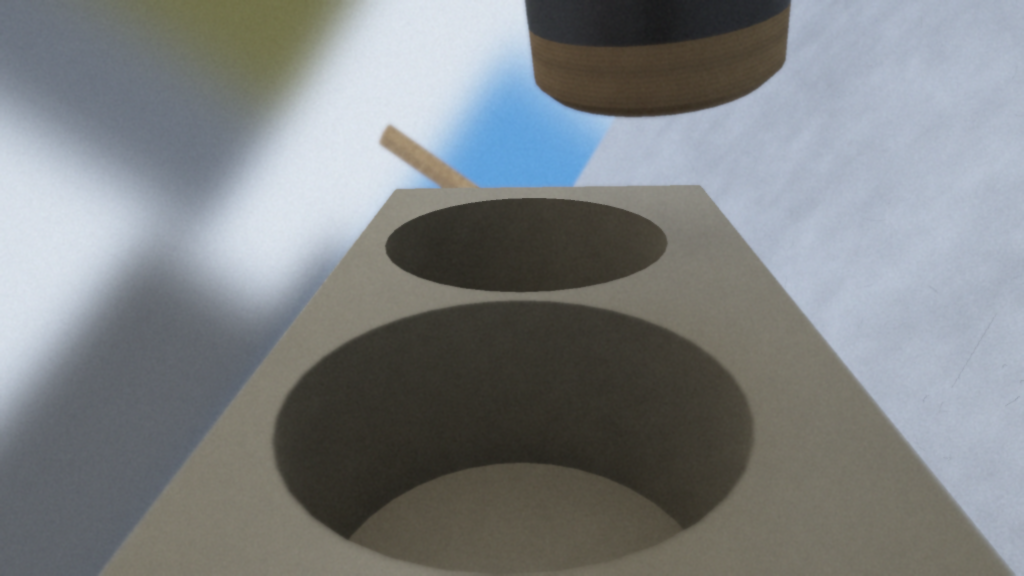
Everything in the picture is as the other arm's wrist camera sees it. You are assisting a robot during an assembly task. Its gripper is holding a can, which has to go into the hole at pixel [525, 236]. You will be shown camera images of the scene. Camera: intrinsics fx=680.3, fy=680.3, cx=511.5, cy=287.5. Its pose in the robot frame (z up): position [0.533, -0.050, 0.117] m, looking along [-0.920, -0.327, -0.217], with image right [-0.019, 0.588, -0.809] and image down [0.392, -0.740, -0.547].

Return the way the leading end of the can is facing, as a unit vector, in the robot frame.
[-0.20, -0.71, -0.68]

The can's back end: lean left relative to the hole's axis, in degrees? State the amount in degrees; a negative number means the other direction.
5

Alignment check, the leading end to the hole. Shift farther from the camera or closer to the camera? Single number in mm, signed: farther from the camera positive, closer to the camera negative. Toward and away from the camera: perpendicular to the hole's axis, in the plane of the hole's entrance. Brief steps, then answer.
Leading end at (655, 75), hole at (525, 236)
Gap along the axis ≈ 23.9 mm
Pushed straight in, it lands at (646, 230)
Its miss has a component of 7.2 px farther from the camera
Scale that way ≈ 2.02 px/mm
Offset = 7.2 / 2.02 = 3.6 mm
So: -3.6

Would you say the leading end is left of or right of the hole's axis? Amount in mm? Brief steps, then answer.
Leading end at (655, 75), hole at (525, 236)
Gap along the axis ≈ 23.9 mm
Pushed straight in, it lands at (646, 230)
Its miss has a component of 120.8 px right
Scale that way ≈ 6.28 px/mm
Offset = 120.8 / 6.28 = 19.2 mm
So: 19.2 mm right

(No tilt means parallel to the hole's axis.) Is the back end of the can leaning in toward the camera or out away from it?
toward

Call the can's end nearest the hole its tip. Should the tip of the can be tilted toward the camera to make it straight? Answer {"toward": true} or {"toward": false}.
{"toward": true}

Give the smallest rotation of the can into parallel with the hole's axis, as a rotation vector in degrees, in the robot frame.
[-6, -7, 9]

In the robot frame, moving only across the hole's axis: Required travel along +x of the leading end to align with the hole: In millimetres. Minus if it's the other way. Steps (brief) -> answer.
Move right ≈ -19.2 mm, along [0.09, 0.60, -0.79]
Move farther from the camera ≈ -3.6 mm, along [-1.00, 0.06, -0.07]
x: -19.2 × 0.09 + -3.6 × -1.0 = 1.9 mm
So: 1.9

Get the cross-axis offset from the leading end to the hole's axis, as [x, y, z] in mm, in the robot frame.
[1.9, -11.8, 15.5]

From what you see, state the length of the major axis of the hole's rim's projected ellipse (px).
282

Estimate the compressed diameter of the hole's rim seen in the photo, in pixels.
94

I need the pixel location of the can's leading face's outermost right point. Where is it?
(766, 64)

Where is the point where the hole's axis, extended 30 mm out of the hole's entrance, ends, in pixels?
(522, 35)
